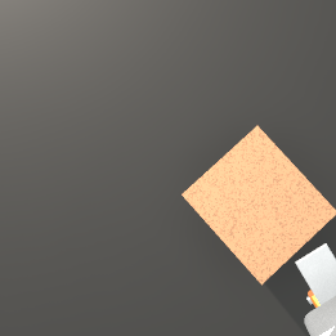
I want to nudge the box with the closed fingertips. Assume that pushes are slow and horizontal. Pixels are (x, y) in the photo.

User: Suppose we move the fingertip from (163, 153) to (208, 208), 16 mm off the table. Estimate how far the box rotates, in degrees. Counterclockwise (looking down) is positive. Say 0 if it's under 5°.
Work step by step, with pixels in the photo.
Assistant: In the photo, it goes mostly down.
The center of mass is at (258, 202).
The push's line passes left of the center of mass.
Pushing down, left of the center of mass, turns it counterclockwise.
Answer: 35
